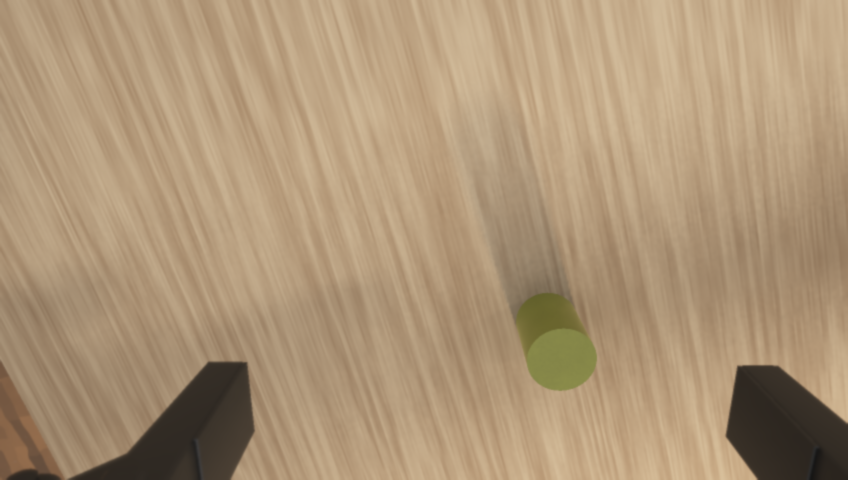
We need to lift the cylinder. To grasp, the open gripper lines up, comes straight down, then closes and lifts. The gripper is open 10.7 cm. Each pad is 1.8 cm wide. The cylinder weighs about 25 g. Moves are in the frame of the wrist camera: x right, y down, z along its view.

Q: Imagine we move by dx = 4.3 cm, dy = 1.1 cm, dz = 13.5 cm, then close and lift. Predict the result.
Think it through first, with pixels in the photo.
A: Open fingertips: [433, 342] and [670, 344]
Their height above the table: 2.5 cm
Way in: clear.
The fingers overlap it by 1.4 cm from their tips.
Width at the pads: 2.9 cm
Once gripped, the pads press on it head-on.
Weight: about 25 g
Center of mass: [553, 339], 0.1 cm horizontally from the middle of where it's gripped
The pads can hold that.
Answer: It's held firmly, and lifts cleanly.

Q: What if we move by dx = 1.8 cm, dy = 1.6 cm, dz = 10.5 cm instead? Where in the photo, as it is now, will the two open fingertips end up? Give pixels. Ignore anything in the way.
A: [372, 367] and [639, 369]

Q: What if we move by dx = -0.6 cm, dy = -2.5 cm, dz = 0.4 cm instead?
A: [232, 283] and [695, 284]

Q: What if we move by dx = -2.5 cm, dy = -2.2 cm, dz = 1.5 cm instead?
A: [169, 294] and [597, 295]

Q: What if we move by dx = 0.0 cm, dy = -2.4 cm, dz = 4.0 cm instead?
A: [291, 279] and [658, 280]

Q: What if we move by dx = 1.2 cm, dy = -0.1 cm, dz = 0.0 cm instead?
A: [305, 393] and [786, 397]

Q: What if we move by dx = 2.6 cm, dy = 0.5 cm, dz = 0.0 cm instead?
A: [363, 417] and [846, 422]
